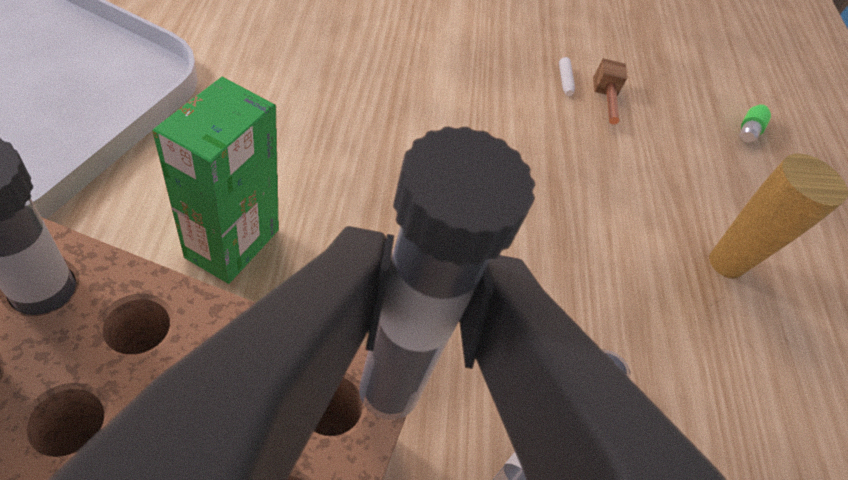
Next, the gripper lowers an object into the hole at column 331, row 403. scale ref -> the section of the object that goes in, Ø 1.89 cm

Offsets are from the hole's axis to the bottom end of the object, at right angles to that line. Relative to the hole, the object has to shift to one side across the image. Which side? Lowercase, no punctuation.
left

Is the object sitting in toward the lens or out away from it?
out
